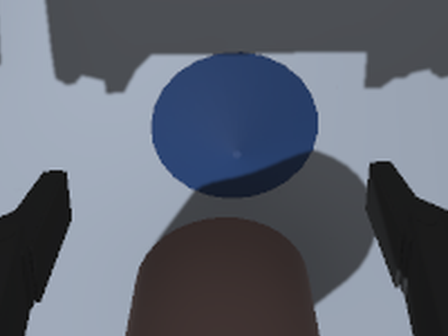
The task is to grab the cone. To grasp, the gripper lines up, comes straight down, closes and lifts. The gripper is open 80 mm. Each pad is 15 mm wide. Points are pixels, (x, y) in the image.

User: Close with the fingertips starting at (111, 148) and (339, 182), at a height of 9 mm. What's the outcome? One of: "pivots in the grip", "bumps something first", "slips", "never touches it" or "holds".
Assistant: slips
